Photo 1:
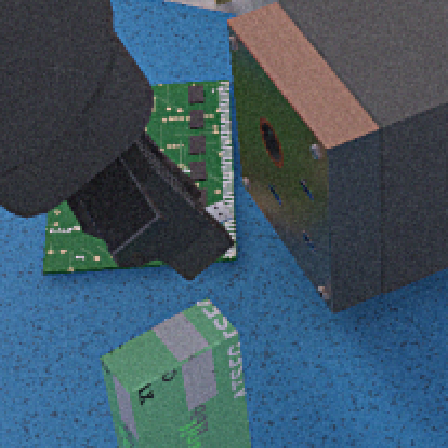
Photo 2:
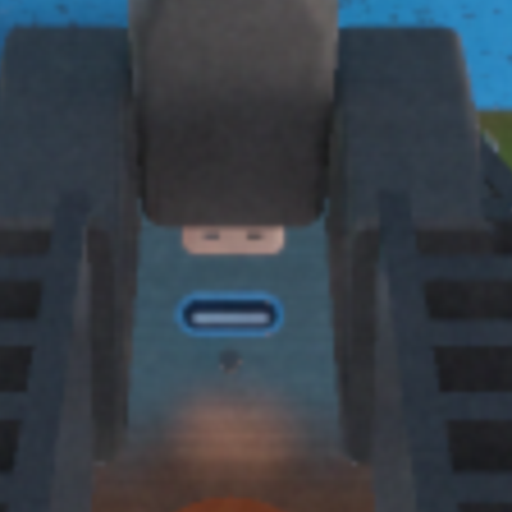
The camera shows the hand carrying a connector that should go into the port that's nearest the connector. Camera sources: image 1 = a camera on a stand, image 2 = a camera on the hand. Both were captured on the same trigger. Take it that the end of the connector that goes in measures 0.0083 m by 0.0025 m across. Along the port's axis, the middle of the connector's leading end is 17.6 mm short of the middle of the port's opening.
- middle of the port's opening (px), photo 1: (275, 194)
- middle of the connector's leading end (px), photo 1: (227, 209)
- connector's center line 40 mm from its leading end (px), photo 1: (116, 254)
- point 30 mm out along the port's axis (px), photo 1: (194, 227)
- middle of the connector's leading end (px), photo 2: (233, 241)
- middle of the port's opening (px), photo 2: (230, 314)
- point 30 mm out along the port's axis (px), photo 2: (232, 148)
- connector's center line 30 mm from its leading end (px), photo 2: (233, 47)
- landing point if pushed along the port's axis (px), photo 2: (231, 333)
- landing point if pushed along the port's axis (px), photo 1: (274, 191)

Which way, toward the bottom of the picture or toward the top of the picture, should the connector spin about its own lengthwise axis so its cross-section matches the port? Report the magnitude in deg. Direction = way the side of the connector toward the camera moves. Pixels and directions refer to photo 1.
0°

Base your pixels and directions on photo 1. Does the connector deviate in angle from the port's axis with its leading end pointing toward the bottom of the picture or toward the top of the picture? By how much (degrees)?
0°

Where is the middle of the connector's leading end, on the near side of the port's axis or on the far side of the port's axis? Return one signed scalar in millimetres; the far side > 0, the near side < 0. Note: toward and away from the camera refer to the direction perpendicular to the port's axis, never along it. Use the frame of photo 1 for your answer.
-1.2

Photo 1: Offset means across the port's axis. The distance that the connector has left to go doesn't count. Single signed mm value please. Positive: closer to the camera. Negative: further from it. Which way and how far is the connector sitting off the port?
1.2

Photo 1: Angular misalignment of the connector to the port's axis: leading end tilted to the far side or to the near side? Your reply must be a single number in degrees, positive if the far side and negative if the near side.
0

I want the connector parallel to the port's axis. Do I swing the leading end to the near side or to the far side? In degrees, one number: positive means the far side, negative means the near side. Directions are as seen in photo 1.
0
